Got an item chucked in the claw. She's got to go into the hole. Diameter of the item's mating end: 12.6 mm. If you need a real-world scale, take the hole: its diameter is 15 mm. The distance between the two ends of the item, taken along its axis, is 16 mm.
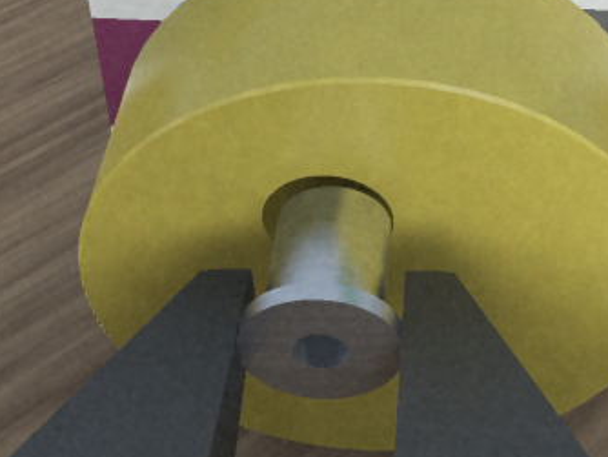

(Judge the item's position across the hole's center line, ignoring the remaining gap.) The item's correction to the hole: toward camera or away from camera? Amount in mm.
Away from camera, 2 mm.

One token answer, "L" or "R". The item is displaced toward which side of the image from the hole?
R

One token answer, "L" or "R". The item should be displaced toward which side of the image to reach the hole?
L
